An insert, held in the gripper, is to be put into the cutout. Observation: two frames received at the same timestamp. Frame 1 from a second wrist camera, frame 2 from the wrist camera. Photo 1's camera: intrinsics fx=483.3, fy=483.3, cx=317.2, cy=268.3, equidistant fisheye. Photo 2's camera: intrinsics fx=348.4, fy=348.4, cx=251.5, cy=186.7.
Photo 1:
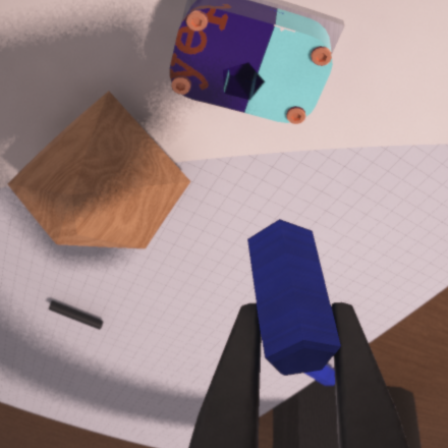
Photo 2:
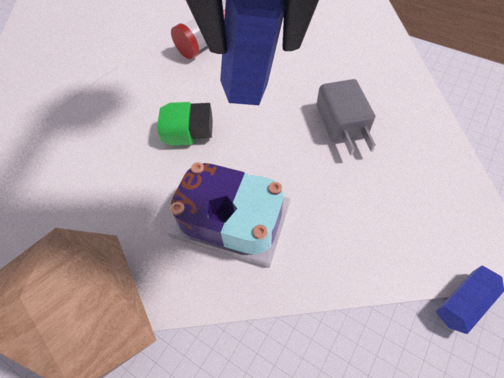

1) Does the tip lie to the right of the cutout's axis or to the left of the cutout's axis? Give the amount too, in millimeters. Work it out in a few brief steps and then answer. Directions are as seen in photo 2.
Tip at (243, 90), cutout at (221, 208)
Gap along the axis ≈ 75.0 mm
Pushed straight in, it lands at (251, 208)
Its miss has a component of 30.5 px to the right
Scale that way ≈ 2.04 px/mm
Offset = 30.5 / 2.04 = 15.0 mm
Answer: 15.0 mm right
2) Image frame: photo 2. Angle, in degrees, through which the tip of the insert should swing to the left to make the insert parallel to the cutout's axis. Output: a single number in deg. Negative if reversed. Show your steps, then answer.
Tip at (243, 90)
20 mm back along its center line: (252, 36)
If it were straight, that would be at (239, 31)
The difference has a component of 11.5 px to the right
At about 3.84 px/mm, that's 11.5 / 3.84 = 3.0 mm
Its tail end leans asin(3.0 / 20) = 9° that way, so its tip points to the left
Answer: -9
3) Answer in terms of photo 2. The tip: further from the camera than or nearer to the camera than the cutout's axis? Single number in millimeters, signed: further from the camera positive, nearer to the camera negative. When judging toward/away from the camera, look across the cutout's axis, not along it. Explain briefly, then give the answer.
Photo 2: tip at (243, 90), cutout at (221, 208)
Photo 1: tip at (279, 238), cutout at (241, 82)
Let g be the gap along the axis, d the offset away from photo 2's camera, and s the offset to the right in photo 2
s ≈ 15.0 mm
In photo 2 it looks 33.9 mm out along the axis: 0.49 g + 0.87 d - 0.08 s = 33.9
In photo 1 it looks 32.8 mm out along the axis: 0.48 g - 0.82 d - 0.32 s = 32.8
Solving: g = 75.0 mm, d = -1.9 mm
Answer: -1.9
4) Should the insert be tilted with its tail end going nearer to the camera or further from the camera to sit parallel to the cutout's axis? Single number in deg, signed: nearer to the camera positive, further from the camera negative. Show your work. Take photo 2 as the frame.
Tip at (243, 90)
20 mm back along its center line: (252, 36)
If it were straight, that would be at (239, 31)
The difference has a component of 4.8 px nearer to the camera
At about 2.37 px/mm, that's 4.8 / 2.37 = 2.0 mm
Its tail end leans asin(2.0 / 20) = 6° that way, so its tip points further from the camera
Answer: -6
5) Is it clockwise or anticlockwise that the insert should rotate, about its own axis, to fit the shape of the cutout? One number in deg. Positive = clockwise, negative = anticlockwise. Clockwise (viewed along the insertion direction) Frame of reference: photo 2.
19
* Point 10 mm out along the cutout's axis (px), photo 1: (239, 96)
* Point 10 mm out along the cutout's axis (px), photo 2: (218, 198)
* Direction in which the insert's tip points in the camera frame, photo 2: [-0.13, 0.46, 0.88]
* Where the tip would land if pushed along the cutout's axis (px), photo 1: (285, 82)
